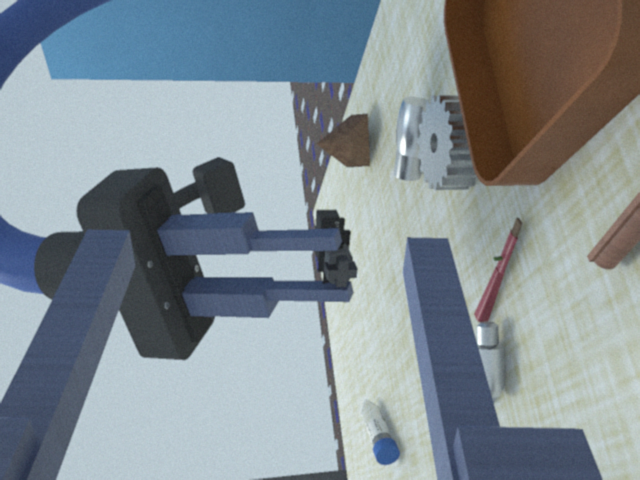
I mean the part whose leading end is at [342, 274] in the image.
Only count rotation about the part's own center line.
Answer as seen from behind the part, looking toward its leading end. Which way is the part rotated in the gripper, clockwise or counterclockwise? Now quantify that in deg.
Counterclockwise, 16°

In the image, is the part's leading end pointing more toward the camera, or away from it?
Toward
